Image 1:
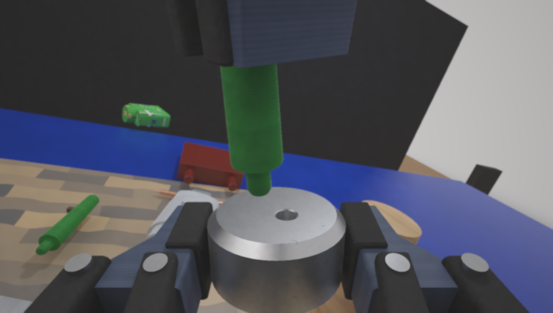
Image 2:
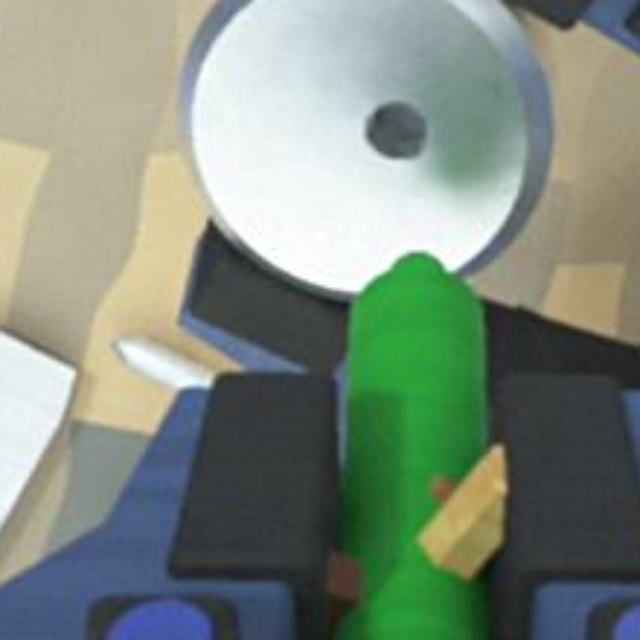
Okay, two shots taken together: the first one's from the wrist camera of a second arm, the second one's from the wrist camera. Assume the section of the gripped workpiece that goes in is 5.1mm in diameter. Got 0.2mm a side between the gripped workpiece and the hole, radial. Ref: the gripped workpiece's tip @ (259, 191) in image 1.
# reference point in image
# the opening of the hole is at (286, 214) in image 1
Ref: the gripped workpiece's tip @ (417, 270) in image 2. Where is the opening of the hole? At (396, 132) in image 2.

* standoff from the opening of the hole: 9.3 mm
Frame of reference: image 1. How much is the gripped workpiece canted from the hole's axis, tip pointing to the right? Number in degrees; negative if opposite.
3
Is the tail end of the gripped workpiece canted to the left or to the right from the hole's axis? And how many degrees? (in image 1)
left, 3°
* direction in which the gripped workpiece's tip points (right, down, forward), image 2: [-0.01, -0.47, 0.88]
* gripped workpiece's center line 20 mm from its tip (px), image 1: (251, 96)
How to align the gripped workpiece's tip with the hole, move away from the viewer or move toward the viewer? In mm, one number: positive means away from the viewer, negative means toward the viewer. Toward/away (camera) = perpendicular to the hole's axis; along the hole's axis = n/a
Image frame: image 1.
7.2
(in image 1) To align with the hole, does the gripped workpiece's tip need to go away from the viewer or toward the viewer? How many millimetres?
away, 7.2 mm
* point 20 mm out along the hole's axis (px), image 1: (287, 133)
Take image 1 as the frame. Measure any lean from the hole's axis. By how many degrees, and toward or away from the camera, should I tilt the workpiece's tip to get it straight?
10 degrees, toward the camera.
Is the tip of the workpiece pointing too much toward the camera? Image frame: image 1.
No
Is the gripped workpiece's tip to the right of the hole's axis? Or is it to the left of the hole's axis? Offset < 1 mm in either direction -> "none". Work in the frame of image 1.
left
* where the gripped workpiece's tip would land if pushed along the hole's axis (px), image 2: (431, 227)
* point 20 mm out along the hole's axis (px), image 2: (356, 219)
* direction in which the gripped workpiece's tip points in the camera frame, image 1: [0.05, 0.90, 0.44]
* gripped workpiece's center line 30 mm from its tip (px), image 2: (413, 530)
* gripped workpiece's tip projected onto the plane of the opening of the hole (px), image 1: (260, 230)
